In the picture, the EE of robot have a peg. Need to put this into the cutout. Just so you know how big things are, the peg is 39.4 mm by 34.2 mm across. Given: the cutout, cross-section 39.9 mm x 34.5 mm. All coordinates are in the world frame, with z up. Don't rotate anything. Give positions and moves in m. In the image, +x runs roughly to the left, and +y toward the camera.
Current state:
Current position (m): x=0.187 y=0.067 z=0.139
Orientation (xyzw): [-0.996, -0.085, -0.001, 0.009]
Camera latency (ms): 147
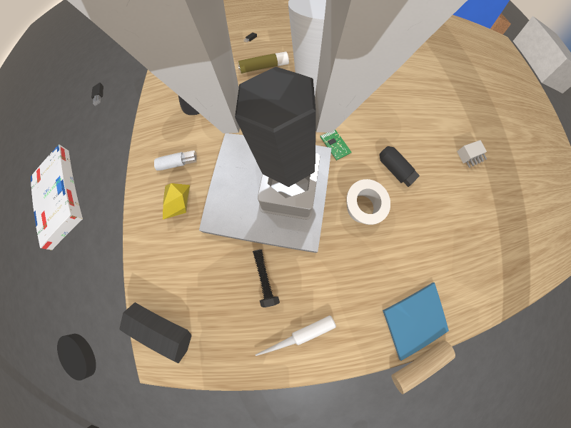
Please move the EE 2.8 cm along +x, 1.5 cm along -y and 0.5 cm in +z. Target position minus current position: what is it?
x=0.028 y=-0.015 z=0.005
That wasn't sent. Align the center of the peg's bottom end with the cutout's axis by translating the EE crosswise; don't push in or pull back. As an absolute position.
x=0.187 y=0.060 z=0.139
